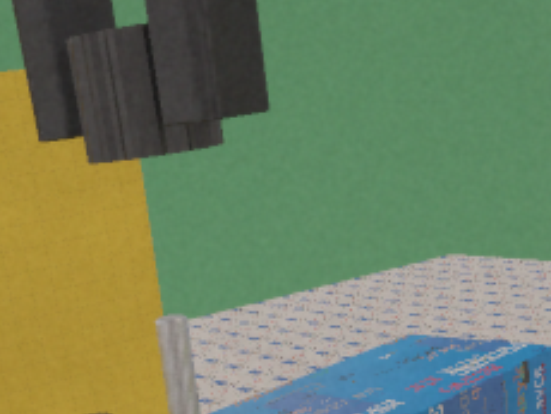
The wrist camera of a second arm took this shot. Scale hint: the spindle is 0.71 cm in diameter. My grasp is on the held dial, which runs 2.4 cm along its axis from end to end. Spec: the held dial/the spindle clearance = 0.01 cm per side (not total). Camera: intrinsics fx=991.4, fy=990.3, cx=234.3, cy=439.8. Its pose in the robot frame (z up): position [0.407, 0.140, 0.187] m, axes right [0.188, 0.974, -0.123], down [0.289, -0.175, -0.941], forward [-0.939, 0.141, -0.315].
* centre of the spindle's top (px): (170, 317)
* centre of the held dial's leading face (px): (156, 153)
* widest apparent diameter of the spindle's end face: 26 px
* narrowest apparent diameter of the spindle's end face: 5 px
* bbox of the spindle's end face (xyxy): [157, 314, 183, 320]
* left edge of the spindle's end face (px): (157, 319)
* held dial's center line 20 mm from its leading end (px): (139, 49)
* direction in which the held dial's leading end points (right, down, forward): [0.14, 0.94, 0.32]
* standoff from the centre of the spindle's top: 34.0 mm
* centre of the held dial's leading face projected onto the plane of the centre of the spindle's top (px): (179, 316)

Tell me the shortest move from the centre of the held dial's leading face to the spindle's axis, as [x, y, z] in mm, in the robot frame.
[-0.5, -1.9, 0.0]

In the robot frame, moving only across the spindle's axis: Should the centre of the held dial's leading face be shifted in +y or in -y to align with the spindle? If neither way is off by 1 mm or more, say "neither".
-y

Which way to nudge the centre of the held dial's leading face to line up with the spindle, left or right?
left

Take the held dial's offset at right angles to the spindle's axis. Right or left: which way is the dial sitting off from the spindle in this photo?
right

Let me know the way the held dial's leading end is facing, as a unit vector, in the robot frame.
[-0.01, 0.02, -1.00]

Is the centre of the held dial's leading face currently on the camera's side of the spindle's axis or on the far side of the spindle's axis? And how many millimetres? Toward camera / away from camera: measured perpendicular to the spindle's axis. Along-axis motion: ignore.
Unclear from this view: somewhere between 9.0 mm to the camera's side and 3.0 mm to the far side. I'd look again from closer, or from another side.
